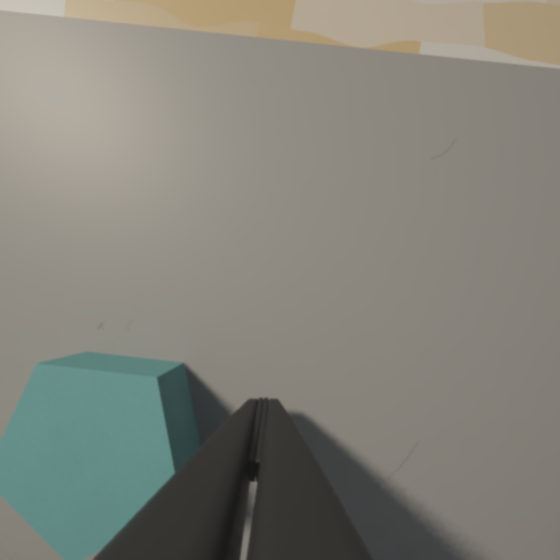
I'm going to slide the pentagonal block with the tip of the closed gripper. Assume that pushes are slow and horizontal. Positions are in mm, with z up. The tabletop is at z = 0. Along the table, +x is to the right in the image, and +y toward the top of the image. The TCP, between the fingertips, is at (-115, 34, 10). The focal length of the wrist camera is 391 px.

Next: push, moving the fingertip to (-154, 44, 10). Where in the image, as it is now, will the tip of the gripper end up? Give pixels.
(139, 369)

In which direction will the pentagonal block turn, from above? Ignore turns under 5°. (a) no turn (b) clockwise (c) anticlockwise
c
